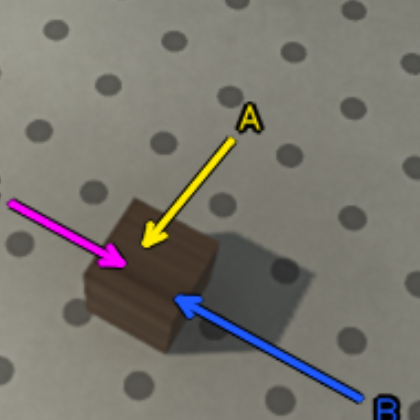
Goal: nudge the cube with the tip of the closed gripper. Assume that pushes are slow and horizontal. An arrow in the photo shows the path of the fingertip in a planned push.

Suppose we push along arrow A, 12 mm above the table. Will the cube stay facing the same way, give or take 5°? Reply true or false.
false
